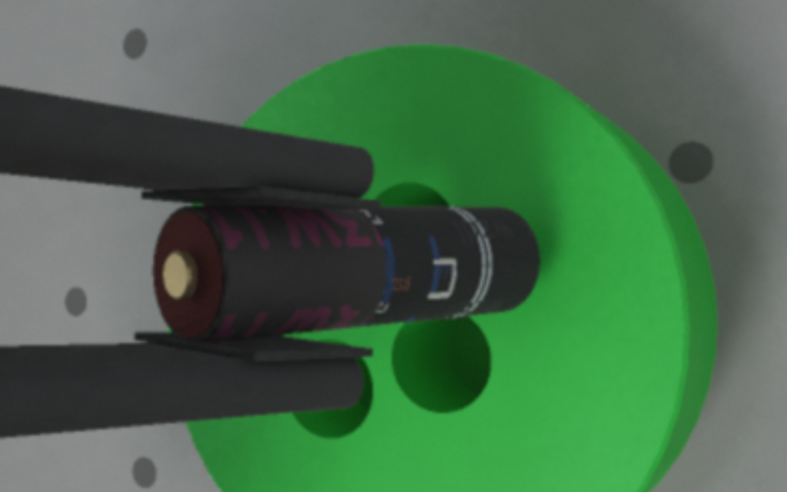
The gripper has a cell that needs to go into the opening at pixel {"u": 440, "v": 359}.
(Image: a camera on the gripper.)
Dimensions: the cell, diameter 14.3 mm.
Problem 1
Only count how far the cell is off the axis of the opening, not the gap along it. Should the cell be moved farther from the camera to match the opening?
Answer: Yes

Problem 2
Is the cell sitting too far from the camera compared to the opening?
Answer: No

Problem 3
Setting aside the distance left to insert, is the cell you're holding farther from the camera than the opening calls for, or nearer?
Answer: Nearer

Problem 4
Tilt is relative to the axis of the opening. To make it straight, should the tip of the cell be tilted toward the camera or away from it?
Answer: The tip should be tilted 21° away from the camera.

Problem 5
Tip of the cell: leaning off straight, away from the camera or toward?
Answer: Toward

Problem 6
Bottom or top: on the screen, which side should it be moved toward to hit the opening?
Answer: bottom

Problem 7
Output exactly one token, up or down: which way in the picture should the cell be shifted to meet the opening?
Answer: down

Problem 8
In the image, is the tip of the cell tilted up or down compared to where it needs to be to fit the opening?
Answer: up

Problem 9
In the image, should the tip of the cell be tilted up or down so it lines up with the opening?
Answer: down
